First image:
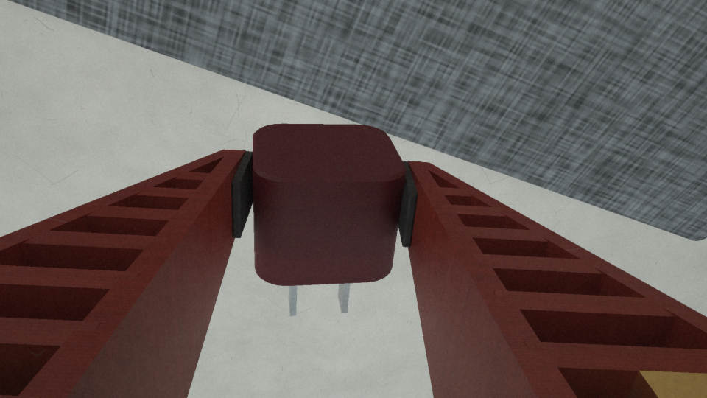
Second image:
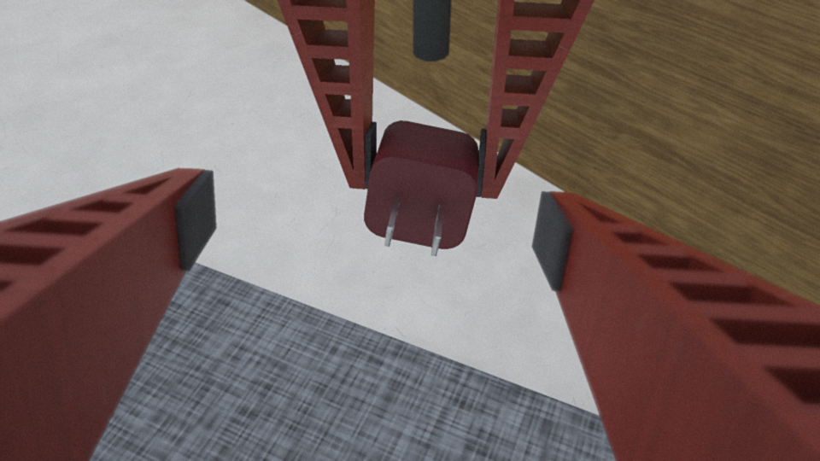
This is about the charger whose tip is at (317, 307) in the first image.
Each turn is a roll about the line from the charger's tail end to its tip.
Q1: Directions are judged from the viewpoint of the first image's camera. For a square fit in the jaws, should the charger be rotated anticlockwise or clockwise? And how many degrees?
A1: 8 degrees clockwise
